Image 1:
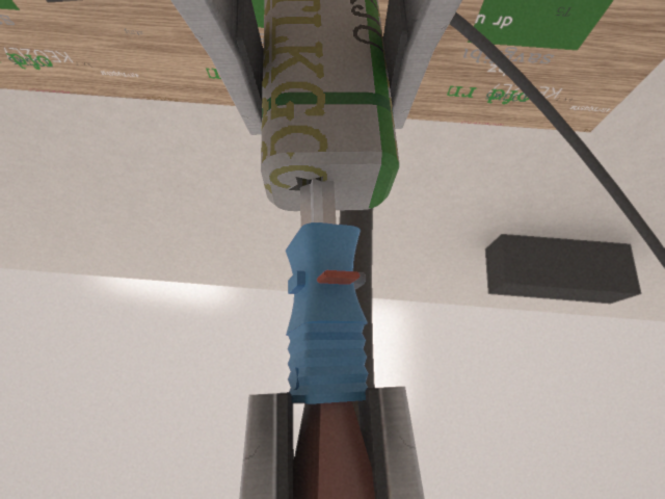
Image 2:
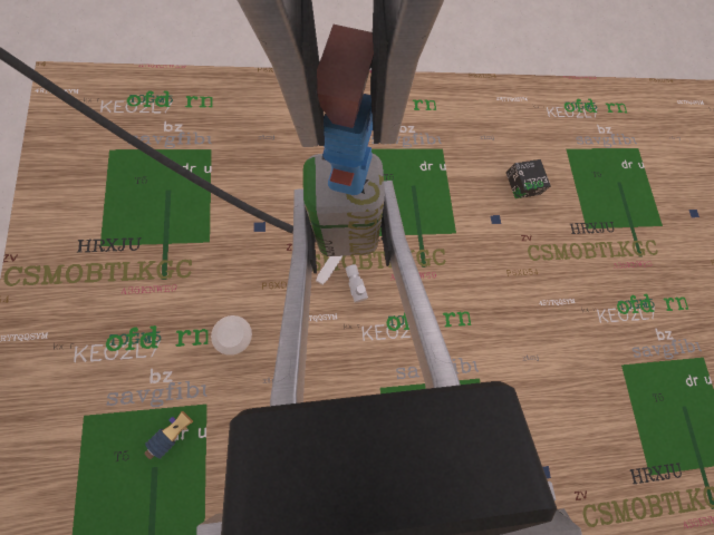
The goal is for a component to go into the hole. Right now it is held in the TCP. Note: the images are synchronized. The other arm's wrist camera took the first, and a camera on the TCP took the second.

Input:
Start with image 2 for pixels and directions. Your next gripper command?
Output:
Roll the component 17 degrees counterclockwise, as seen from its tail end. Shift the component 2 mm right and 2 mm away from the camera. Then guide it straight in.
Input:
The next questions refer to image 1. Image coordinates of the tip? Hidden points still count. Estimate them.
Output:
(318, 186)
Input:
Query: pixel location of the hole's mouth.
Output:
(309, 186)
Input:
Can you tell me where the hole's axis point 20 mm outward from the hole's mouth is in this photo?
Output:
(312, 269)
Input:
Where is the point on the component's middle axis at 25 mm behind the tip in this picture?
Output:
(322, 295)
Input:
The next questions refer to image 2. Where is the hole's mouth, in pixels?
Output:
(356, 184)
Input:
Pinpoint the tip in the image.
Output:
(351, 186)
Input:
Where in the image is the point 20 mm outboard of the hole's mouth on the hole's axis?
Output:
(355, 155)
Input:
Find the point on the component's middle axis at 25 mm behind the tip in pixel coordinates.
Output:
(349, 150)
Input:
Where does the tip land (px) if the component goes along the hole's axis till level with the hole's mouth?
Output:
(351, 188)
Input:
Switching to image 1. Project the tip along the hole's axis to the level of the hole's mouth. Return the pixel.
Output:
(318, 182)
